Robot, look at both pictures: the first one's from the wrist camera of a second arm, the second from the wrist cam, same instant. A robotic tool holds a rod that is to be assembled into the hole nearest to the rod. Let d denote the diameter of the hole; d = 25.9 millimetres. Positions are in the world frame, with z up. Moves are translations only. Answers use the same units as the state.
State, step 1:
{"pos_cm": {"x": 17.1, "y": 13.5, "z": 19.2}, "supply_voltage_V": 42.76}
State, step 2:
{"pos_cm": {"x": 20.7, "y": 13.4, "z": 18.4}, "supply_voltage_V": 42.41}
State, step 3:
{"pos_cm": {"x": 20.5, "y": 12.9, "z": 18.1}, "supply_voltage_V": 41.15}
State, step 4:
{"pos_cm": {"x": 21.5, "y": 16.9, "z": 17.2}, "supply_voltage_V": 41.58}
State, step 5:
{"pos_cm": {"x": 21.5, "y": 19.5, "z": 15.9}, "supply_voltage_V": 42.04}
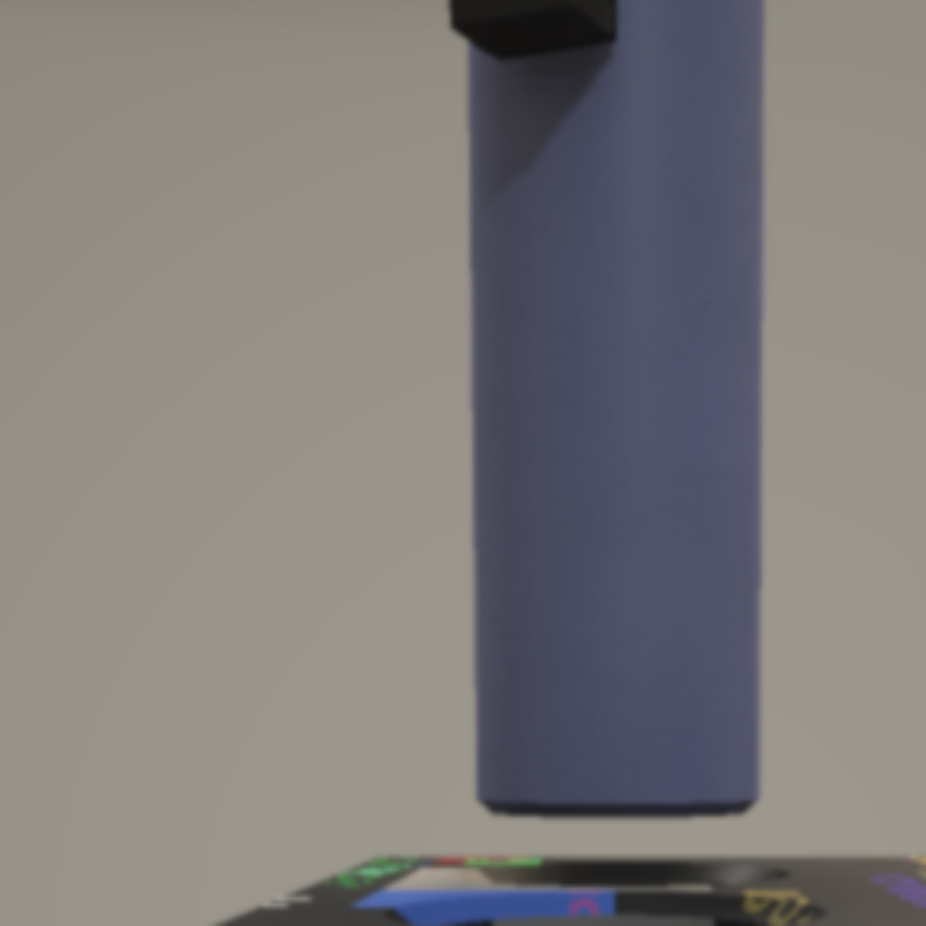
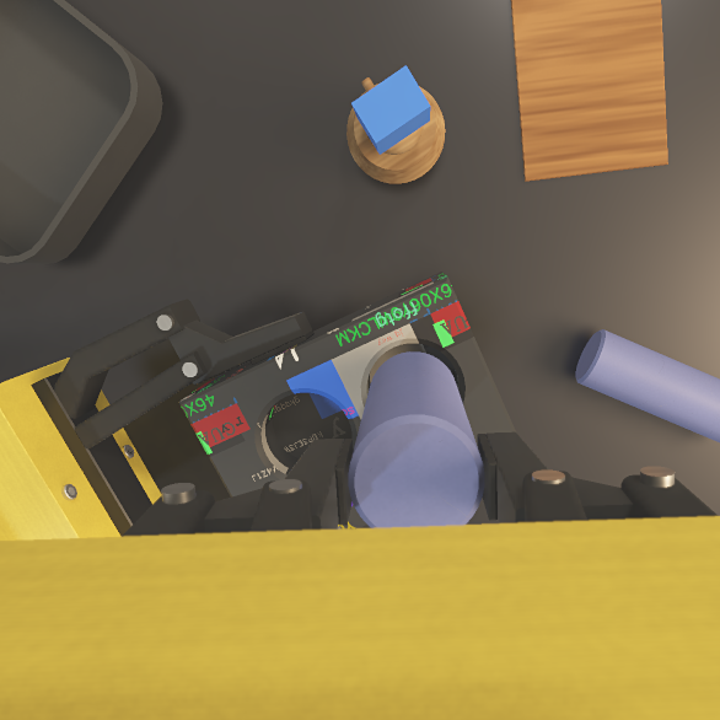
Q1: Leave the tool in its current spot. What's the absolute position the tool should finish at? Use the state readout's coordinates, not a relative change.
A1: {"x": 21.5, "y": 19.5, "z": 15.9}
